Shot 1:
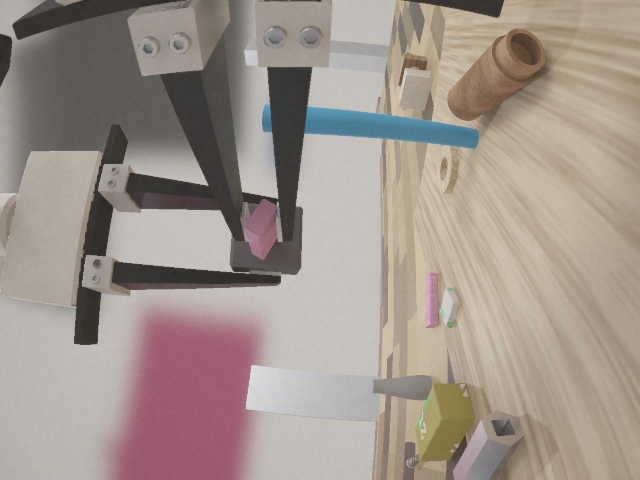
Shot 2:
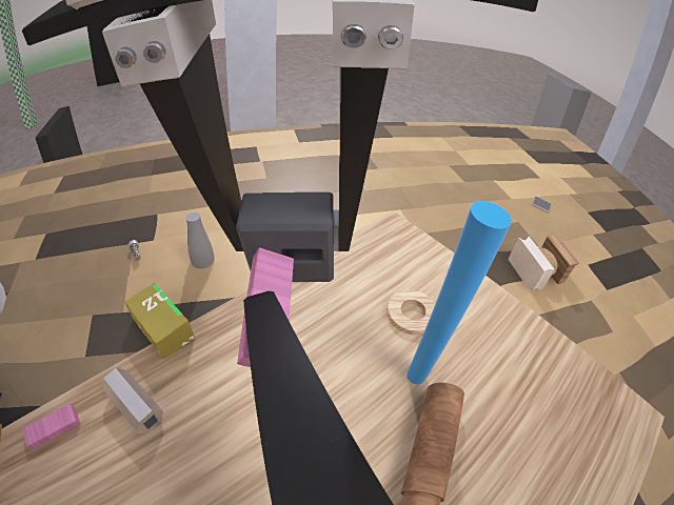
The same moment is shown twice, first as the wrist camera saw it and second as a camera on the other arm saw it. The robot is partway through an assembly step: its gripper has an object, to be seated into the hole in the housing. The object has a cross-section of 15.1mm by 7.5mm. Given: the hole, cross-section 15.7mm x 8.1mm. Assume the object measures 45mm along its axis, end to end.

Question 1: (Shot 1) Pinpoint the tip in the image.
(264, 244)
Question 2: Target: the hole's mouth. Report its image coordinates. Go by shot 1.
(264, 224)
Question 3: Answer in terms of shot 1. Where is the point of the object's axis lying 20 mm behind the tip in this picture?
(263, 234)
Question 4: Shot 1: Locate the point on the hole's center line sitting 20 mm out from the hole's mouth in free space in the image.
(264, 212)
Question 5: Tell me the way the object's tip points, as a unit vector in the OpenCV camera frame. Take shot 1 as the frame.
[-0.11, 0.26, 0.96]
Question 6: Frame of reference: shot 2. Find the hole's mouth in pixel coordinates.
(301, 256)
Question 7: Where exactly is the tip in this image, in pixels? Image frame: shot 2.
(273, 258)
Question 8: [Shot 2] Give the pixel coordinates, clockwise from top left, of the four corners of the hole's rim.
(280, 249), (321, 249), (322, 262), (283, 262)
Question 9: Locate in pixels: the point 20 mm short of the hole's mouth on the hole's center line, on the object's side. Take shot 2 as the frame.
(298, 300)
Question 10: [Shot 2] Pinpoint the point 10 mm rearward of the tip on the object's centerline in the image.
(270, 279)
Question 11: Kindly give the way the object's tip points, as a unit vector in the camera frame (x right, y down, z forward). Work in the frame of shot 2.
[0.00, -0.77, 0.63]
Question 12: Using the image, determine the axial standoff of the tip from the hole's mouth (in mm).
0 mm
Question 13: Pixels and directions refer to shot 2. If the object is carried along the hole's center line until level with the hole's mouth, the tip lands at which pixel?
(273, 257)
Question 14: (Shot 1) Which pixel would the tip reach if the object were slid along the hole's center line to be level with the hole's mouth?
(264, 245)
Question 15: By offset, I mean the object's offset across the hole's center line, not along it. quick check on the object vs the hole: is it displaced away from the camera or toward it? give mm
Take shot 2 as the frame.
away from the camera, 3 mm
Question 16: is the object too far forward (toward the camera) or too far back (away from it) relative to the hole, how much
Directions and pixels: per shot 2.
too far back, 3 mm
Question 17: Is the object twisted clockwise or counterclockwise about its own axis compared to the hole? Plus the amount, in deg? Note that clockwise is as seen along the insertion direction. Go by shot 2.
Clockwise, 28 deg
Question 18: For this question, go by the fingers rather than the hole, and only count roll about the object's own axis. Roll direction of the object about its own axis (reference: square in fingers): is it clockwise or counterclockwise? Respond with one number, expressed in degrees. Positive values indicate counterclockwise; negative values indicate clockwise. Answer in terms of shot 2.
-29
